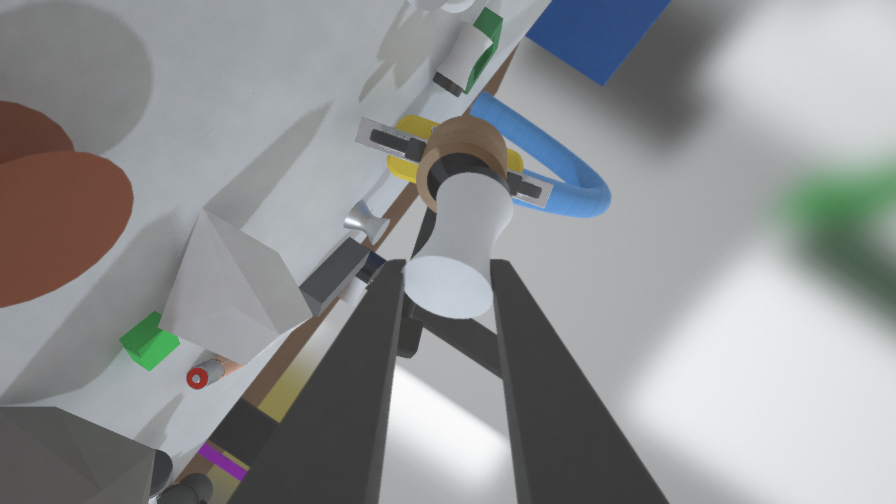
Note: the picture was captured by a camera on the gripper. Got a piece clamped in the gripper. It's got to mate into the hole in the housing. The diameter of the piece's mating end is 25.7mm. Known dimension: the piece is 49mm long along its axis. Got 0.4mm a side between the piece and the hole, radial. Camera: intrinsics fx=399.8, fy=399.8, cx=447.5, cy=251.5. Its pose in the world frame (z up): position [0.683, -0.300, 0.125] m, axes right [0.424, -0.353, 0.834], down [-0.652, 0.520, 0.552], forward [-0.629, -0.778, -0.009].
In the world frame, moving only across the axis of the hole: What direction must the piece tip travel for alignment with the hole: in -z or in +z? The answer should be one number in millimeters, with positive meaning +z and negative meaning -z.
-7.1
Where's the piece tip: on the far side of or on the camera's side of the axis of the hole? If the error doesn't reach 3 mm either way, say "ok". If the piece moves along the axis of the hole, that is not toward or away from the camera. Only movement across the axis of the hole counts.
ok
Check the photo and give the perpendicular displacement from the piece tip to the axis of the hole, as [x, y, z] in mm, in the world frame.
[-1.3, 1.9, -7.1]
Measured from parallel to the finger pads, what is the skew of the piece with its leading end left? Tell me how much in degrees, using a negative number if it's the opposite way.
-15
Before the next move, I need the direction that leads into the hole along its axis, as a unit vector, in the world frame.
[0.00, -0.97, -0.26]
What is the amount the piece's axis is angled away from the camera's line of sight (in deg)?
39
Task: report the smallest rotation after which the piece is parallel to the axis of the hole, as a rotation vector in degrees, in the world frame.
[4, 2, -8]
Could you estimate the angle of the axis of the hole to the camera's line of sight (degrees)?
31
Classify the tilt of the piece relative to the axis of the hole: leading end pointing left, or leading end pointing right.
Right
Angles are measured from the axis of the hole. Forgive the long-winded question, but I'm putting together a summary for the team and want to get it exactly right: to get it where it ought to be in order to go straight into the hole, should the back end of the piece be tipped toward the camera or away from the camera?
Toward
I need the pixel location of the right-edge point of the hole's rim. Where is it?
(494, 189)
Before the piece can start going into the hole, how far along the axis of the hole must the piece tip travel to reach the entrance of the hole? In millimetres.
2.2 mm
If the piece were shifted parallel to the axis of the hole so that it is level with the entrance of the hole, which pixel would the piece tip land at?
(479, 189)
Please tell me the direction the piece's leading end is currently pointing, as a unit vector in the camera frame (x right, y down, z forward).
[0.26, -0.70, 0.66]
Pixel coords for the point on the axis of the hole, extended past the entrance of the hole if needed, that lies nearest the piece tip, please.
(460, 187)
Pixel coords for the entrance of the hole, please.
(460, 184)
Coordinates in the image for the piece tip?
(478, 192)
